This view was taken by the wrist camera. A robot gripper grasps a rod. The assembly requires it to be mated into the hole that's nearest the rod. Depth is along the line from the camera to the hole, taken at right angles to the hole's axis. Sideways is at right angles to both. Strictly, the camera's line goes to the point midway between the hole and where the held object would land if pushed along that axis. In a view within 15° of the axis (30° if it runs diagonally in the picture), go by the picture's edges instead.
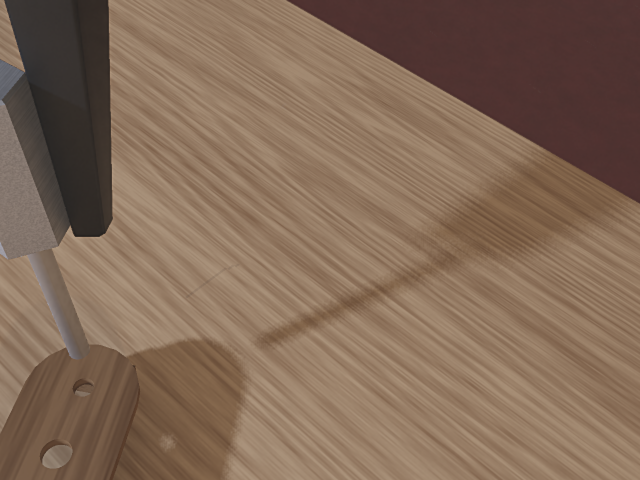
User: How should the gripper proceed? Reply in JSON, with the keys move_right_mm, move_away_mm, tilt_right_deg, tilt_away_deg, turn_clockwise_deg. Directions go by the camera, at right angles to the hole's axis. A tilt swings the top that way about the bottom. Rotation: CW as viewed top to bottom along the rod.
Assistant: {"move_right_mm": -1.2, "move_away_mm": -2.7, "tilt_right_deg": 4, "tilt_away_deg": -7, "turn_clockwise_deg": 0}
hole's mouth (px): (83, 387)
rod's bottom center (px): (80, 352)
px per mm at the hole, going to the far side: 4.2
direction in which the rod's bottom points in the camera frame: [0.00, 0.72, 0.70]
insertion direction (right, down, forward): [-0.11, 0.66, 0.75]
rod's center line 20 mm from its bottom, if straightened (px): (63, 292)
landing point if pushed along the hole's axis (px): (86, 374)
